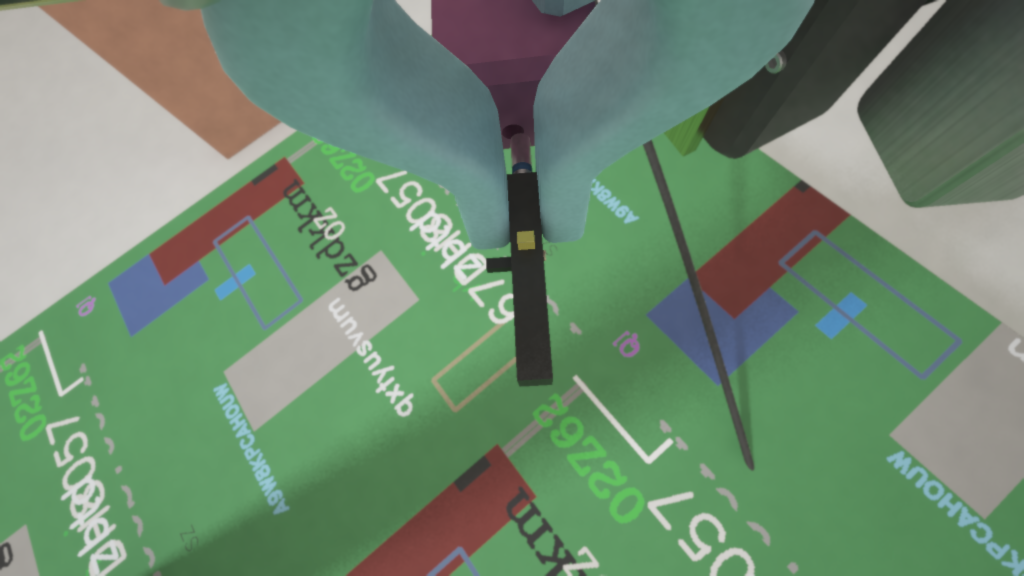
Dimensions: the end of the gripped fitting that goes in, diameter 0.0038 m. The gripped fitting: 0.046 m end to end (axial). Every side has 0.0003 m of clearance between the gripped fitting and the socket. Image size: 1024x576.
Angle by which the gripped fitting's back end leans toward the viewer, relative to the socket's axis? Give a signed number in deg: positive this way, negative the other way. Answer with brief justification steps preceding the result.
If it were straight, the gripped fitting would be seen about 52° from end-on
It's seen about 50° from end-on
Its back end leans 52 - 50 = 2° toward the viewer, so its leading end points away from the viewer
Answer: 2

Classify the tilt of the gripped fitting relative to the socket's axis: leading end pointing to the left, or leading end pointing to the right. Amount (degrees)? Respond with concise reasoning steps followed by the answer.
Leading end at (520, 139)
30 mm back along its center line: (529, 284)
If it were straight, that would be at (533, 286)
The difference has a component of 3.9 px to the left
At about 5.89 px/mm, that's 3.9 / 5.89 = 0.7 mm
Its back end leans asin(0.7 / 30) = 1° that way, so its leading end points to the right
Answer: 1° right
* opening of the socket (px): (512, 132)
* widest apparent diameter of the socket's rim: 22 px
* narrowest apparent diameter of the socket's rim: 15 px
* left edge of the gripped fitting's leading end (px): (510, 140)
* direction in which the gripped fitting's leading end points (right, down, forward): [-0.04, -0.94, 0.35]
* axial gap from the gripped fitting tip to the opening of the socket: 2.1 mm
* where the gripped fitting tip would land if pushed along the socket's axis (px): (519, 130)
